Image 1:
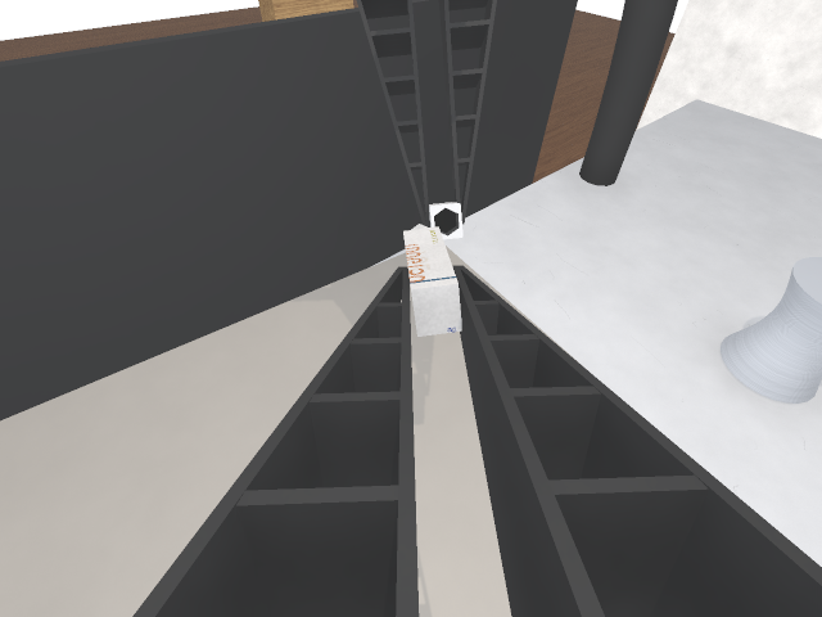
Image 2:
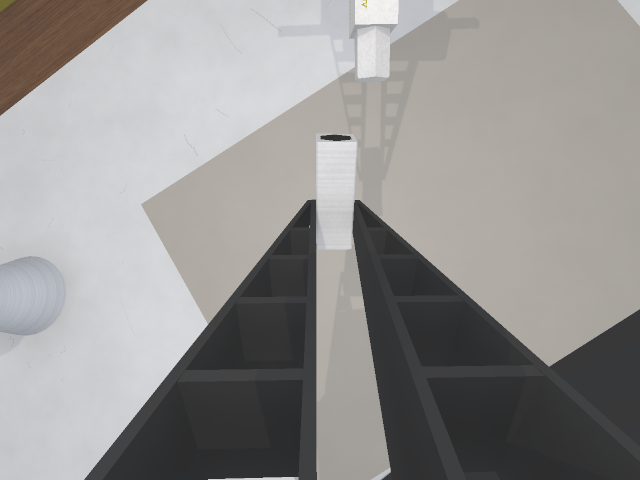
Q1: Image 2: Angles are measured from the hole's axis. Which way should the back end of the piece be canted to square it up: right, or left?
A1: It should be canted right.
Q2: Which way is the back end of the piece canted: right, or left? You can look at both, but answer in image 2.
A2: It's canted left.
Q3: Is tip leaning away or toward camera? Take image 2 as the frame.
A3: toward
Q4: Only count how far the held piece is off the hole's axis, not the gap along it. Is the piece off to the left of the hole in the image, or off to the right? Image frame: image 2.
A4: It's off to the right.
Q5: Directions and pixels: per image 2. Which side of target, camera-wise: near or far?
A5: Far.
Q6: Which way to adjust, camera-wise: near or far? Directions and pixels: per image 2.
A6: Near.
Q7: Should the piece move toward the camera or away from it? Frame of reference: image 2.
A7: toward
